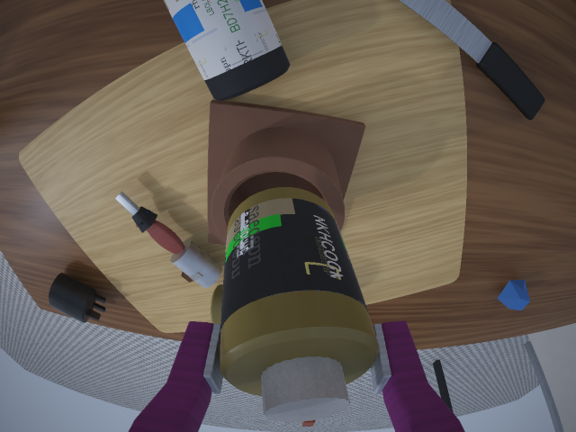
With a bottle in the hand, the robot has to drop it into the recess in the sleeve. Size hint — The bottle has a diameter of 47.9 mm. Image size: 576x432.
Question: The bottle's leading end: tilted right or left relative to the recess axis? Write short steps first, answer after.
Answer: Leading end at (281, 231)
50 mm back along its center line: (295, 328)
If it were straight, that would be at (276, 329)
The difference has a component of 19.1 px right
At about 3.08 px/mm, that's 19.1 / 3.08 = 6.2 mm
Its rear end leans asin(6.2 / 50) = 7° that way, so its leading end points left
Answer: left
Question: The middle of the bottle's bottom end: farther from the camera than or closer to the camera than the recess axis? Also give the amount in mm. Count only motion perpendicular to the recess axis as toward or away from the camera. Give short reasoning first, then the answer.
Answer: Leading end at (281, 231), recess at (277, 218)
Gap along the axis ≈ 21.0 mm
Pushed straight in, it lands at (283, 203)
Its miss has a component of 14.7 px closer to the camera
Scale that way ≈ 1.59 px/mm
Offset = 14.7 / 1.59 = 9.2 mm
Answer: closer, 9.2 mm
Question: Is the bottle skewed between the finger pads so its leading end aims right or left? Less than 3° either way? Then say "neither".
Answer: left
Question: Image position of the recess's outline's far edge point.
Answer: (275, 254)
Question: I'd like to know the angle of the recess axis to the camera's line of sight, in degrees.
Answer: 38°
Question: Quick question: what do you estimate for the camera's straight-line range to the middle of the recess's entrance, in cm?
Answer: 15.5 cm
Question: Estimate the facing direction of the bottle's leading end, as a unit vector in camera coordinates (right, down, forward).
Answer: [-0.10, -0.60, 0.80]
